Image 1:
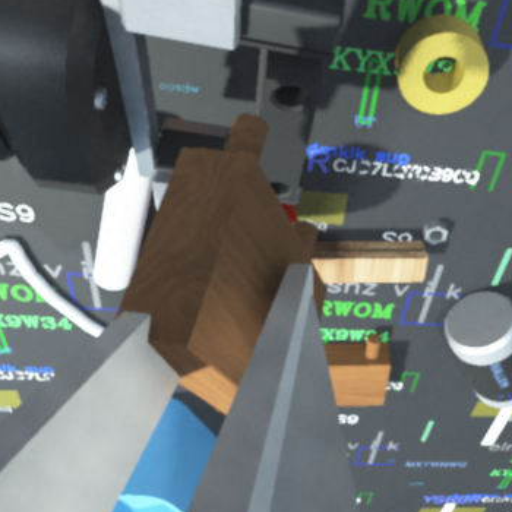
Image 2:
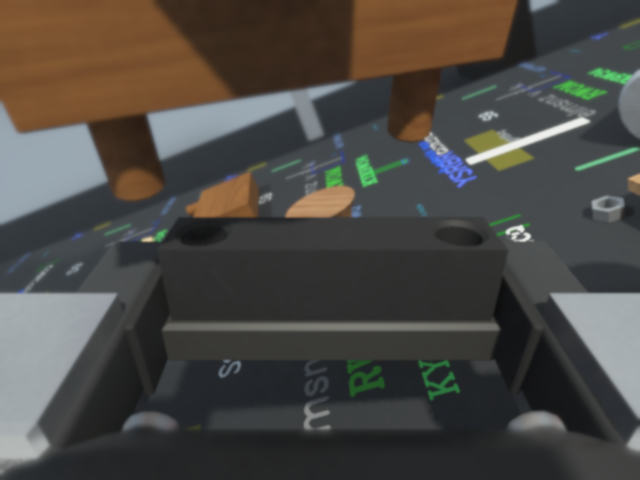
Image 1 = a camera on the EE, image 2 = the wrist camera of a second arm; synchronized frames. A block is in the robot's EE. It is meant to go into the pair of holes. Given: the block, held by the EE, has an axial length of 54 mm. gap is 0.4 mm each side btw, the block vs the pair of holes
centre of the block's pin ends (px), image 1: (282, 180)
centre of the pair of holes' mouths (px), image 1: (282, 150)
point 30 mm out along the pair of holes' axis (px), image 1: (277, 252)
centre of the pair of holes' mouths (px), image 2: (331, 232)
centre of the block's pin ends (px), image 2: (286, 158)
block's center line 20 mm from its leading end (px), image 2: (278, 25)
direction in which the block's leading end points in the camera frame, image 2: [0.00, 0.76, 0.66]
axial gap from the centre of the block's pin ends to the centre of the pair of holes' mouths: 14 mm
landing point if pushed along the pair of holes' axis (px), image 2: (289, 232)
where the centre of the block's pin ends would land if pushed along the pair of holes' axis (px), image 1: (284, 134)

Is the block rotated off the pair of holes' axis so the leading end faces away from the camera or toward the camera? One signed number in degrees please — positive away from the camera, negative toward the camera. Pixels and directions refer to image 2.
+12

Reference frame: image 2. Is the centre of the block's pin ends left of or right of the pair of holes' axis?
left

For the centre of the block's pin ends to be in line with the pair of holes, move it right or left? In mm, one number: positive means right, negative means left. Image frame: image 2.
+8

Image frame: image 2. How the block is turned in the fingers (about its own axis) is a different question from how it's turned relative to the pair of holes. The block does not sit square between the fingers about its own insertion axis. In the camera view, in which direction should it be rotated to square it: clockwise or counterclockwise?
Clockwise

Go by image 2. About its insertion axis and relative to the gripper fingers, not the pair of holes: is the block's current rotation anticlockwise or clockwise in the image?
anticlockwise

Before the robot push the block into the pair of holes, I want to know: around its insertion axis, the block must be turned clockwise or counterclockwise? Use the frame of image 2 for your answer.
Clockwise

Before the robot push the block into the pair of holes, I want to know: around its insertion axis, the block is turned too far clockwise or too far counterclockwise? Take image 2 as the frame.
Too far counterclockwise
